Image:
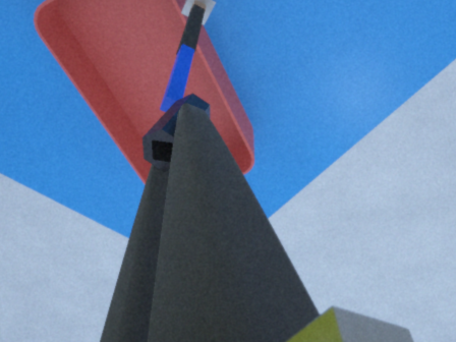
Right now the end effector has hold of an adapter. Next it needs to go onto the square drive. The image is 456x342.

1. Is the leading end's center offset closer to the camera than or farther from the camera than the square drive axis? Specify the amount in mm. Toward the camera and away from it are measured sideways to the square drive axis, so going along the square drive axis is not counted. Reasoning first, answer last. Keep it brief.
Leading end at x=193, y=111, square drive at x=170, y=106
Gap along the axis ≈ 4.5 mm
Pushed straight on, it lands at x=194, y=105
Its miss has a component of 6.8 px closer to the camera
Scale that way ≈ 2.35 px/mm
Offset = 6.8 / 2.35 = 2.9 mm
=> Closer, 2.9 mm

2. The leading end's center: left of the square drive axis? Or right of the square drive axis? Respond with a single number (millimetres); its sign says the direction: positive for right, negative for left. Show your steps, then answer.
Leading end at x=193, y=111, square drive at x=170, y=106
Gap along the axis ≈ 4.5 mm
Pushed straight on, it lands at x=194, y=105
Its miss has a component of 22.9 px right
Scale that way ≈ 2.74 px/mm
Offset = 22.9 / 2.74 = 8.4 mm
=> 8.4

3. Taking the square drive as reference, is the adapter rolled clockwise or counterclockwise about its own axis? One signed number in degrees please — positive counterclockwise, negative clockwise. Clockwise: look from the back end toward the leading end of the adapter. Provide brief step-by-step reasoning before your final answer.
Across its leading end, its midline runs from x=176, y=109 to x=210, y=113
Matched to the square drive, that would run from x=178, y=102 to x=208, y=121
So it's rolled about 29° counterclockwise
=> 29

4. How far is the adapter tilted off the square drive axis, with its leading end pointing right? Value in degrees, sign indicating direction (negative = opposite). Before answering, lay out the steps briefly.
Leading end at x=193, y=111
30 mm back along its center line: x=162, y=151
If it were straight, that would be at x=183, y=164
The difference has a component of 23.1 px left
At about 3.41 px/mm, that's 23.1 / 3.41 = 6.8 mm
Its back end leans asin(6.8 / 30) = 13° that way, so its leading end points right
=> 13

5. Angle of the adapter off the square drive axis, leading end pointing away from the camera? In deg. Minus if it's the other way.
4

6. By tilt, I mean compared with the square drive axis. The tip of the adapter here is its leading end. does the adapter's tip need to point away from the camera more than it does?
no

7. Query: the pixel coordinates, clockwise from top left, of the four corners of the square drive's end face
x=166, y=96, x=182, y=103, x=174, y=116, x=159, y=109

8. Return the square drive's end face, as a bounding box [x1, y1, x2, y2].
[159, 96, 182, 116]

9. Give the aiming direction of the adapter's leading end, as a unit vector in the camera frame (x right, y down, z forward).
[0.30, -0.44, 0.85]

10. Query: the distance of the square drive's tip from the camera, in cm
15.1 cm

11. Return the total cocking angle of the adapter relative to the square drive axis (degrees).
14°
